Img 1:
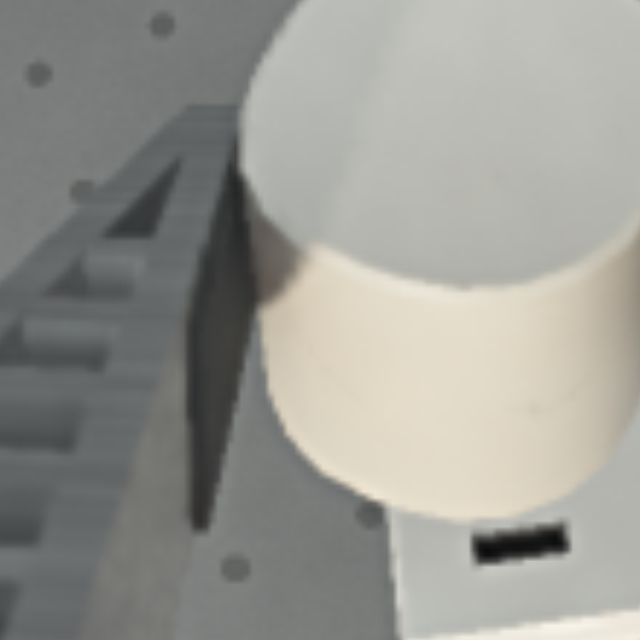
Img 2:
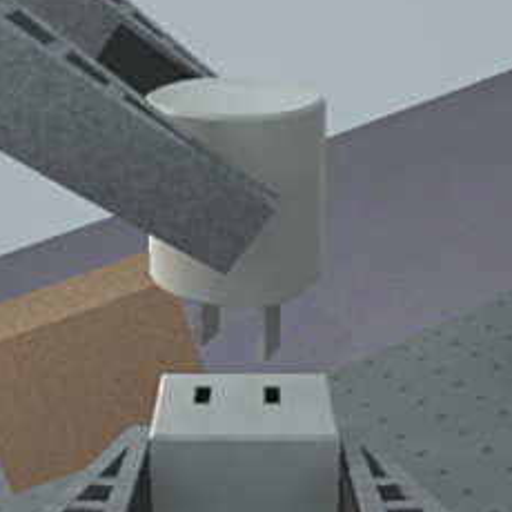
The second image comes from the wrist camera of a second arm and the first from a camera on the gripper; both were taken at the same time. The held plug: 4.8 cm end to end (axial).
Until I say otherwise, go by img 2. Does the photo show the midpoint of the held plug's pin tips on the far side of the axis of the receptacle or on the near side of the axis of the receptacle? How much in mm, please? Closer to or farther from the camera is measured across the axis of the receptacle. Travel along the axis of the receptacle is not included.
3.1 mm to the far side
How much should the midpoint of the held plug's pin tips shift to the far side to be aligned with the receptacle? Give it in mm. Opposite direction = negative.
-3.1
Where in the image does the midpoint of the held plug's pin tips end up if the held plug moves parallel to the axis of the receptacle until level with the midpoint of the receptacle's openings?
[237, 388]
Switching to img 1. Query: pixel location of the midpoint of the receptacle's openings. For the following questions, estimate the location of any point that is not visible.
[511, 477]
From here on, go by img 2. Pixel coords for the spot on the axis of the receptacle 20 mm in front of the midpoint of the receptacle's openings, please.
[237, 293]
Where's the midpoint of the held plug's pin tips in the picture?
[237, 347]
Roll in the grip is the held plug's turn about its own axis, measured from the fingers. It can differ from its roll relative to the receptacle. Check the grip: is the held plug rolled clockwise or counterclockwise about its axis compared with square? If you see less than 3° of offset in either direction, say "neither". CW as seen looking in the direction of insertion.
clockwise
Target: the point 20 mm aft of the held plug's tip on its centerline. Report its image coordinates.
[236, 247]
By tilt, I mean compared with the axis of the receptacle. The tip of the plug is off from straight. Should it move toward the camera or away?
toward
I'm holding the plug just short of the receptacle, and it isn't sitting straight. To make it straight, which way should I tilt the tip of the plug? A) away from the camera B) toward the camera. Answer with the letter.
B
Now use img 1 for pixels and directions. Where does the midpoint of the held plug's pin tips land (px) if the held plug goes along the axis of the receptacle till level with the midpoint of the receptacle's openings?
[474, 481]
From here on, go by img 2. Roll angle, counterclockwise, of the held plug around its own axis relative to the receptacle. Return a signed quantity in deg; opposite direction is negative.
-28
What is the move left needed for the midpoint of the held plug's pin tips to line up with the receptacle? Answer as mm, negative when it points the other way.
0.1
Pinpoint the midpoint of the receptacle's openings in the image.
[237, 395]
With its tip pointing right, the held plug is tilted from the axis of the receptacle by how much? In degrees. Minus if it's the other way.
0
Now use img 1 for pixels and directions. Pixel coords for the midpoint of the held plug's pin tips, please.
[463, 437]
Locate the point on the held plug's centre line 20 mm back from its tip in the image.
[464, 314]
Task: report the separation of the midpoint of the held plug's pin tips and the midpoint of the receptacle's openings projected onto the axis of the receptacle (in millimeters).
8.3
